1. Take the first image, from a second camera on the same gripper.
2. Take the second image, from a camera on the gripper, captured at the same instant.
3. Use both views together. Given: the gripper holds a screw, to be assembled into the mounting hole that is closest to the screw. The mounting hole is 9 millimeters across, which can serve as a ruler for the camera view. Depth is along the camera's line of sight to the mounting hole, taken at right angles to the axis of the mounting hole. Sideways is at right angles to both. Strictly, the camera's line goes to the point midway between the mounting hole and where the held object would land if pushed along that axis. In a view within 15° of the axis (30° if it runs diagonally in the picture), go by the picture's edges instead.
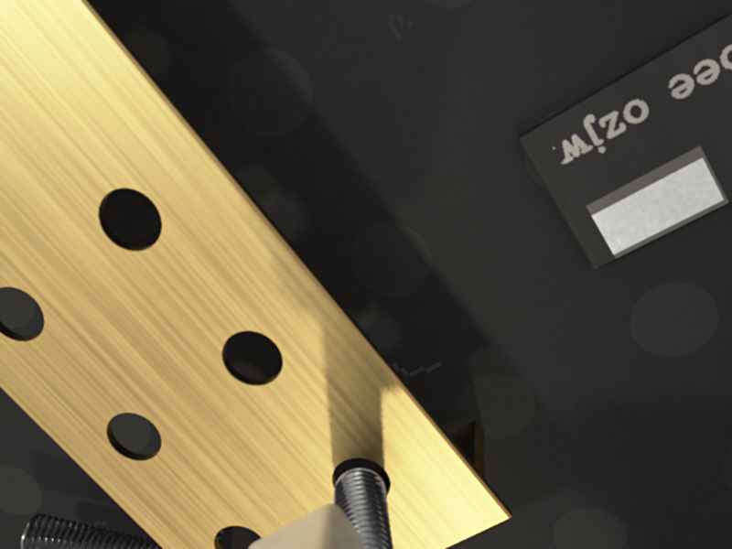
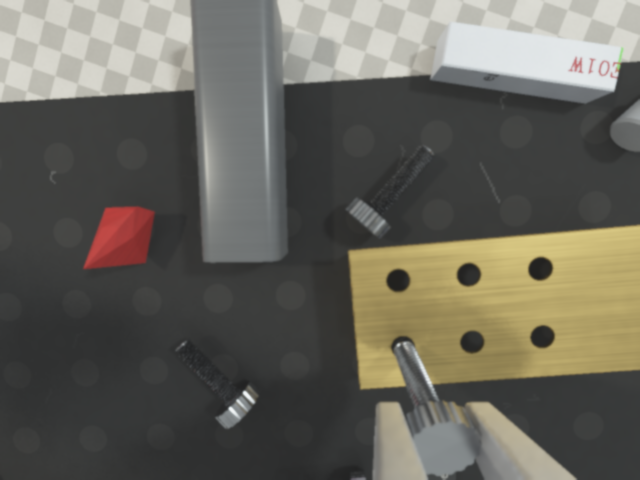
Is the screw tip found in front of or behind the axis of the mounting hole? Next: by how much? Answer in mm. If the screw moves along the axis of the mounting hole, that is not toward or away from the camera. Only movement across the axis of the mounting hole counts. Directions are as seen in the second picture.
0.2 mm behind

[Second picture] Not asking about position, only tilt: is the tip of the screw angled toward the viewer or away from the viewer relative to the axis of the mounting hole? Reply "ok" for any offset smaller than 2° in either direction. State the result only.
Toward

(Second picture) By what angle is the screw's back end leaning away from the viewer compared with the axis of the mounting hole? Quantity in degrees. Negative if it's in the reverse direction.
+14

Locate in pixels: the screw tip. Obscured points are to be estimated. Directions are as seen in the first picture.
(359, 490)

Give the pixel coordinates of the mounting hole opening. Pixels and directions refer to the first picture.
(361, 482)

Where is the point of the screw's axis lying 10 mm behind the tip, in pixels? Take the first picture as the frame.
(362, 529)

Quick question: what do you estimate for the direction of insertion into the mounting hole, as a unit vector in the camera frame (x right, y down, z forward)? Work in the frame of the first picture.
[0.15, -0.39, 0.91]

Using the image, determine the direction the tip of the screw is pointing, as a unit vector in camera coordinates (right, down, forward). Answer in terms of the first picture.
[-0.04, -0.24, 0.97]

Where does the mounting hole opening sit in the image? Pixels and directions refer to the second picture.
(403, 347)

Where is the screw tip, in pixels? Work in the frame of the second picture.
(404, 350)

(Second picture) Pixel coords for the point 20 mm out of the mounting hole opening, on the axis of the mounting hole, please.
(418, 374)

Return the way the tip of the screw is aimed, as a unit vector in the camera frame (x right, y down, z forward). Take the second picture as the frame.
[-0.01, -0.33, 0.94]

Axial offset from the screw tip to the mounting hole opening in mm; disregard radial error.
2.0 mm

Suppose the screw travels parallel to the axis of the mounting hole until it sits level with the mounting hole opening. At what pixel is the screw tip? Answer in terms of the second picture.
(403, 347)

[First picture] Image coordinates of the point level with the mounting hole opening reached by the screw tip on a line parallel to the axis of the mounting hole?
(361, 481)
